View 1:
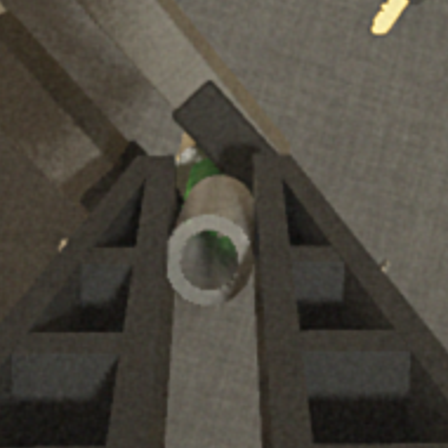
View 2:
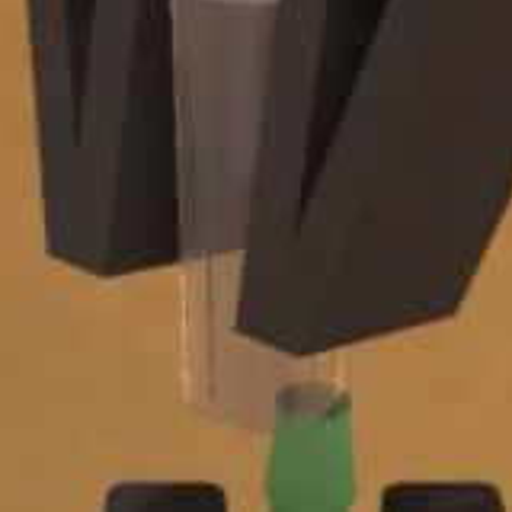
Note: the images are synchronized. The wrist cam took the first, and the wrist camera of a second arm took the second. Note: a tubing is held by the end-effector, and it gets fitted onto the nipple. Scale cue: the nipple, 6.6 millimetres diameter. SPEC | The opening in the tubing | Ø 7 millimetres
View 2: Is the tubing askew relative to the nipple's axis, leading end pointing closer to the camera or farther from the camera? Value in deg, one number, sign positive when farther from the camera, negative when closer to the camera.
5
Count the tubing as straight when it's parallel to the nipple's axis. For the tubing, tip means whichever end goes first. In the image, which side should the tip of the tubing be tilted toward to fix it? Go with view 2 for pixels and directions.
Left
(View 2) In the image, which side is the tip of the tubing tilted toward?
Right
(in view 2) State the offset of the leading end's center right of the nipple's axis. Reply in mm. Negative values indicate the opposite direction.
-3.5
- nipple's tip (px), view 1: [201, 225]
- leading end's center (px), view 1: [219, 211]
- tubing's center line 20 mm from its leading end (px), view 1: [213, 239]
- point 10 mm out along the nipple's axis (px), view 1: [199, 245]
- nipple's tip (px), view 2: [313, 400]
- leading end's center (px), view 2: [262, 389]
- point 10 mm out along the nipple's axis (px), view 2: [318, 269]
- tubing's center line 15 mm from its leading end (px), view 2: [259, 199]
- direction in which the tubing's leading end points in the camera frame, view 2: [0.04, 0.90, 0.42]
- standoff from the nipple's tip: 0.8 mm
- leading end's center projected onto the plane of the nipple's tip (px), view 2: [262, 399]
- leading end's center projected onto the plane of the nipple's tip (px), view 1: [220, 210]
